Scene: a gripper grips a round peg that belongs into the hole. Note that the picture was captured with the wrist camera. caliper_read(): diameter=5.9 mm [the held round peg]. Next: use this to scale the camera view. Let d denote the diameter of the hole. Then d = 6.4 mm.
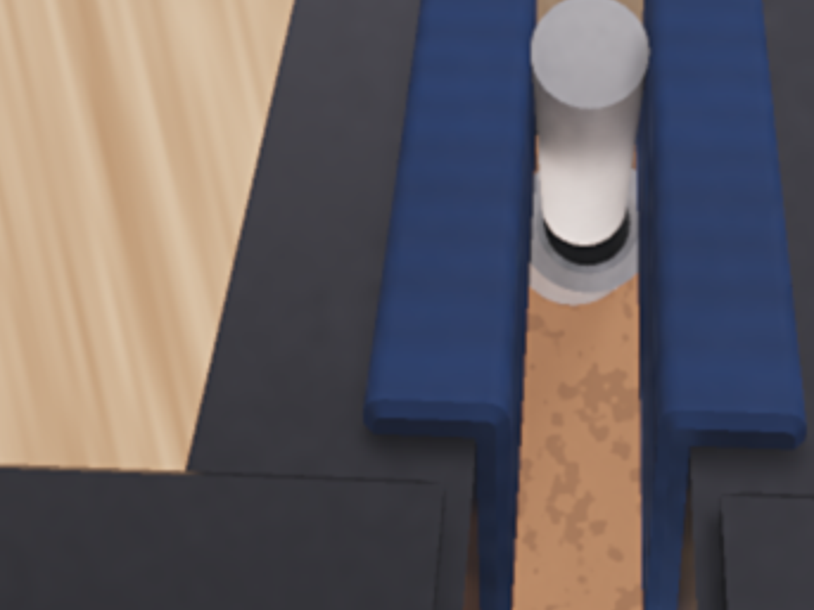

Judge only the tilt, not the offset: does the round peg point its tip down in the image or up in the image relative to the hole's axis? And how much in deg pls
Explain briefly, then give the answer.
Tip at [584, 202]
30 mm back along its center line: [587, 101]
If it were straight, that would be at [611, 154]
The difference has a component of 53.4 px up in the image
At about 17.88 px/mm, that's 53.4 / 17.88 = 3.0 mm
Its tail end leans asin(3.0 / 30) = 6° that way, so its tip points down in the image
Final answer: down, 6 degrees

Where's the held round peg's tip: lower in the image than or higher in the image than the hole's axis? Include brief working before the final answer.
Tip at [584, 202], hole at [587, 221]
Gap along the axis ≈ 4.2 mm
Pushed straight in, it lands at [581, 207]
Its miss has a component of 14.1 px up in the image
Scale that way ≈ 13.73 px/mm
Offset = 14.1 / 13.73 = 1.0 mm
Final answer: higher

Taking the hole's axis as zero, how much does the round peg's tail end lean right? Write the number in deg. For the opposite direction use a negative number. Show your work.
Tip at [584, 202]
30 mm back along its center line: [587, 101]
If it were straight, that would be at [611, 154]
The difference has a component of 22.5 px left
At about 17.99 px/mm, that's 22.5 / 17.99 = 1.3 mm
Its tail end leans asin(1.3 / 30) = 2° that way, so its tip points right
Final answer: -2

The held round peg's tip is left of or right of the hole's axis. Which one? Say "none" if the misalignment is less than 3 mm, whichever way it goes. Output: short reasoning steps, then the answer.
Tip at [584, 202], hole at [587, 221]
Gap along the axis ≈ 4.2 mm
Pushed straight in, it lands at [581, 207]
Its miss has a component of 6.4 px left
Scale that way ≈ 13.68 px/mm
Offset = 6.4 / 13.68 = 0.5 mm
Final answer: none
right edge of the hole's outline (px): [631, 221]
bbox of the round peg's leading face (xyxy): [542, 161, 625, 244]
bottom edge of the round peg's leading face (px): [584, 244]
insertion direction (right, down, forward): [0.01, 0.20, 0.98]
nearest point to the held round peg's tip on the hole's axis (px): [590, 217]
